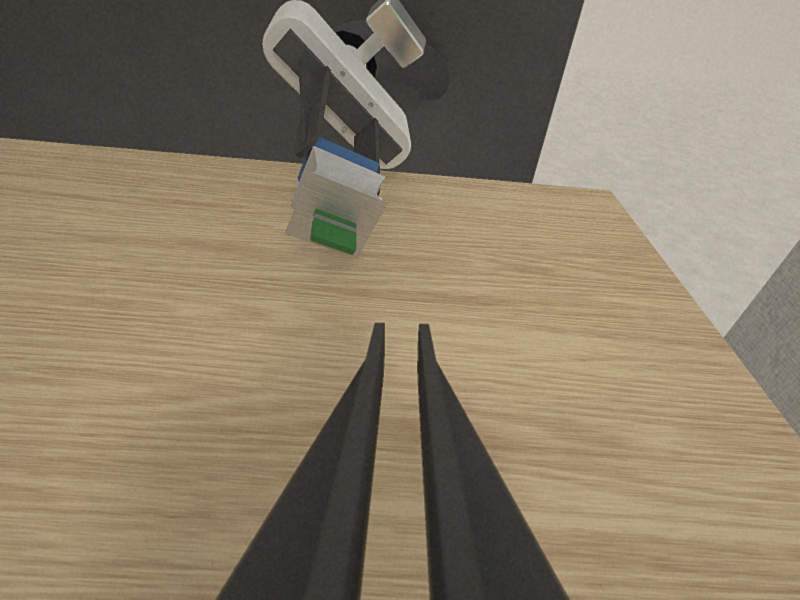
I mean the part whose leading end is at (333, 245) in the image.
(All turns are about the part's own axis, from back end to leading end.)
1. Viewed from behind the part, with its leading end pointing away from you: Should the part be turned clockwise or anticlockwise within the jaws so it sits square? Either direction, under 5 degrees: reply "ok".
anticlockwise
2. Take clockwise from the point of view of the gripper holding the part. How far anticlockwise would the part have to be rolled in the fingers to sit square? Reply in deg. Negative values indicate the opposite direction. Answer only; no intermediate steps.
22
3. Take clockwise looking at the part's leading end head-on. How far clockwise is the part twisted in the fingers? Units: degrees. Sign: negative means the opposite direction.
-22
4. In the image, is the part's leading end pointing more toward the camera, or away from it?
toward
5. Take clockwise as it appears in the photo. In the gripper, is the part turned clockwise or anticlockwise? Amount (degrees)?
anticlockwise, 22 degrees
